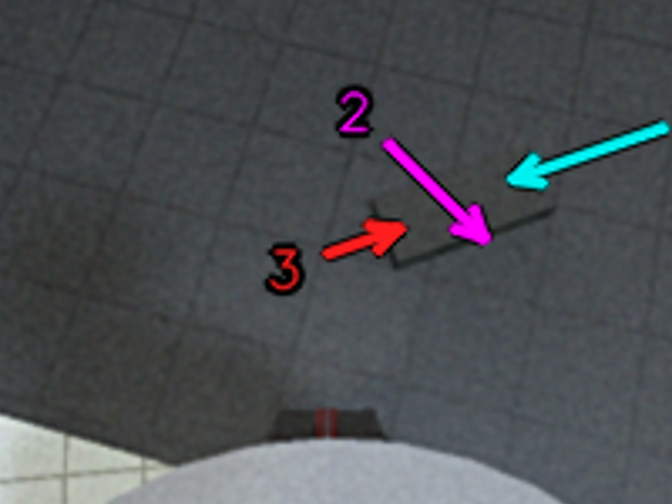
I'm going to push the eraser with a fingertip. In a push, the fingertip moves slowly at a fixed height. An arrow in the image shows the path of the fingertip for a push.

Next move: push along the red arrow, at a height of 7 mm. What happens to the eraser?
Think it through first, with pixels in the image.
The push goes from (327, 253) to (398, 229).
In the image, it goes mostly right.
The center of mass is at (463, 207).
The push's line passes through the center of mass.
Pushing right, through the center of mass, slides it with almost no turn.
Answer: It slides along with almost no turn.
